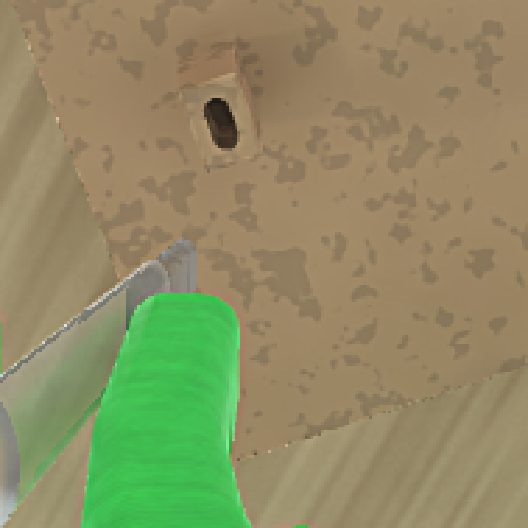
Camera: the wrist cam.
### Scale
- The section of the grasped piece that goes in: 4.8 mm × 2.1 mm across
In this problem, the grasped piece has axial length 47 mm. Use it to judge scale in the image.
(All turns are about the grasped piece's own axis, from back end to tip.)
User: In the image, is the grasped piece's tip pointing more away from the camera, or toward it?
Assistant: away
